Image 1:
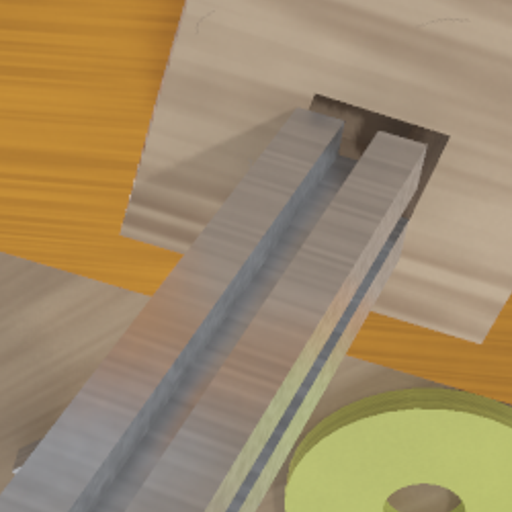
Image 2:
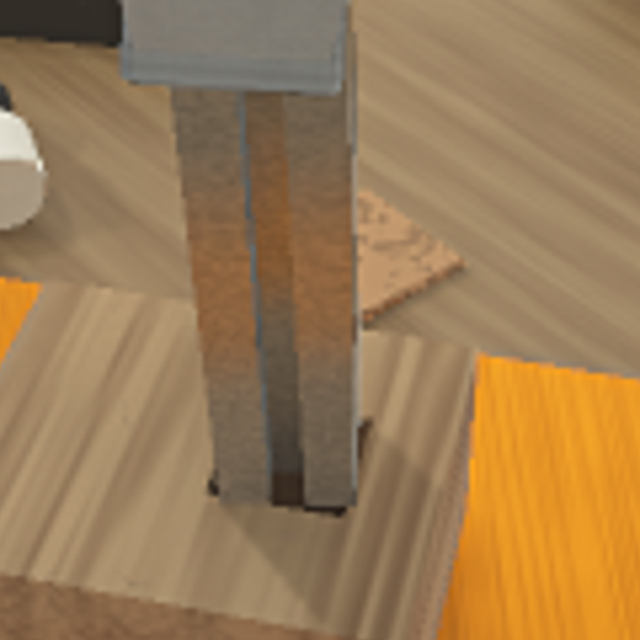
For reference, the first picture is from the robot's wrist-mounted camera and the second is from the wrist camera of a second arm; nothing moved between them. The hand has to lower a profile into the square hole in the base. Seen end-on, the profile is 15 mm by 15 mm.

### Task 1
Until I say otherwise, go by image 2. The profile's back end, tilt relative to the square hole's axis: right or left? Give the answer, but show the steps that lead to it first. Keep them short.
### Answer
Tip at (291, 444)
50 mm back along its center line: (274, 172)
If it were straight, that would be at (294, 72)
The difference has a component of 18.8 px left
At about 10.43 px/mm, that's 18.8 / 10.43 = 1.8 mm
Its back end leans asin(1.8 / 50) = 2° that way, so its tip points right
Final answer: Left
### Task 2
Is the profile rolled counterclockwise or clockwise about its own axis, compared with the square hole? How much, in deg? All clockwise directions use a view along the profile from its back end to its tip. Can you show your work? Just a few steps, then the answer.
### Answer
Across its tip, its midline runs from (224, 443) to (358, 445)
Matched to the square hole, that would run from (226, 432) to (356, 457)
So it's rolled about 11° counterclockwise
Final answer: Counterclockwise, 11°
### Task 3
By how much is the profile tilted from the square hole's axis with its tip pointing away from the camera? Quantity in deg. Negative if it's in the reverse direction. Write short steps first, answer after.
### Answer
If it were straight, the profile would be seen about 46° from end-on
It's seen about 30° from end-on
Its back end leans 46 - 30 = 16° toward the camera, so its tip points away from the camera
Final answer: 16
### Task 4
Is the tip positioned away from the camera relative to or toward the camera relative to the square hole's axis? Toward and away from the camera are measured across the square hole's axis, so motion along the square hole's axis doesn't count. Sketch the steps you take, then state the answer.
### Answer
Image 2: tip at (291, 444), square hole at (290, 455)
Image 1: tip at (349, 185), square hole at (357, 173)
Let g be the gap along the axis, d the offset away from image 2's camera, and s the offset to the right in image 2
s ≈ 0.1 mm
In image 2 it looks 1.2 mm out along the axis: 0.72 g + 0.7 d = 1.2
In image 1 it looks -0.8 mm across the axis (right is positive): 1.0 d - 0.06 s = -0.8
Solving: g = 2.4 mm, d = -0.8 mm
Final answer: Toward
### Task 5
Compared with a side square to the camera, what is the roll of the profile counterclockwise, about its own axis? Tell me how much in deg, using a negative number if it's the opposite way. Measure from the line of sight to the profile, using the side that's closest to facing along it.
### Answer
-6
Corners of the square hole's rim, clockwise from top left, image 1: (315, 93), (450, 135), (396, 247), (269, 208)
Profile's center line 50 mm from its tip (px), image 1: (171, 455)
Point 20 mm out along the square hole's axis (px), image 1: (348, 280)
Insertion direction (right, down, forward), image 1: [0.15, -0.74, 0.66]
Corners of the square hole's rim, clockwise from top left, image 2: (241, 397), (373, 419), (343, 517), (204, 493)
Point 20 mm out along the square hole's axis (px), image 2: (291, 320)
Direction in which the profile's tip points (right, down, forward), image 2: [0.00, 0.65, 0.76]
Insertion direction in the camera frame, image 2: [-0.03, 0.84, 0.54]
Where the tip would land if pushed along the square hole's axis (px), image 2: (291, 460)
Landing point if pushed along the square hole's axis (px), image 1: (350, 173)
